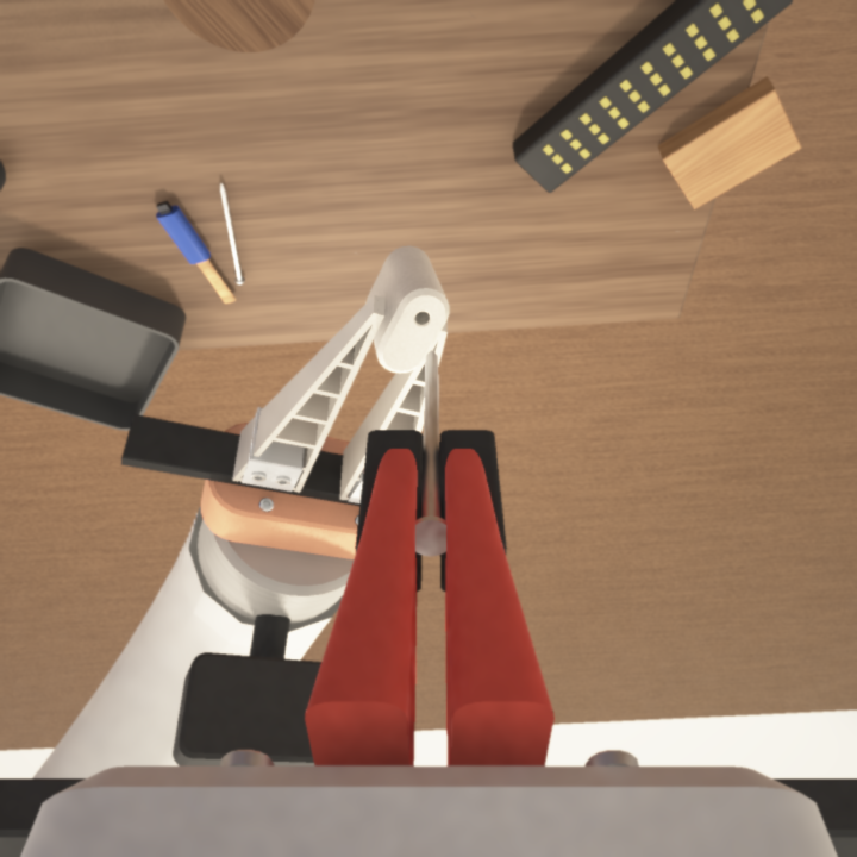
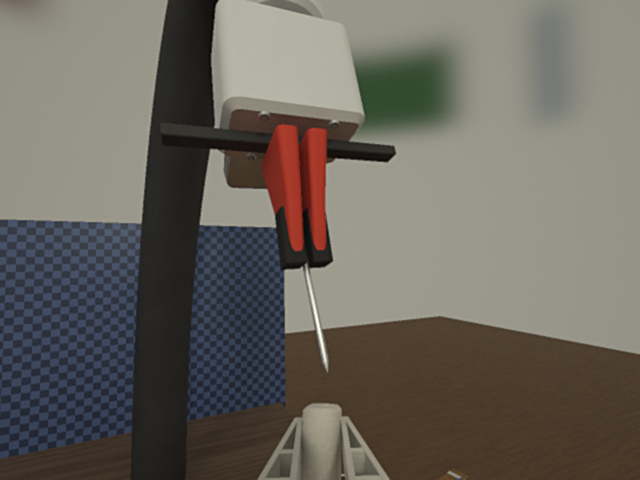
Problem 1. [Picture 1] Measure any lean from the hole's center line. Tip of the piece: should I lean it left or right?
Left.
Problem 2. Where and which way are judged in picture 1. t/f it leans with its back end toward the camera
true
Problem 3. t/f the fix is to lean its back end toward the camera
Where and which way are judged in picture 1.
false
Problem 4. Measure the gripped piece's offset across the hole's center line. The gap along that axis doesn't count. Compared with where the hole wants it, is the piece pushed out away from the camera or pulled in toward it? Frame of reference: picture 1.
Pushed out
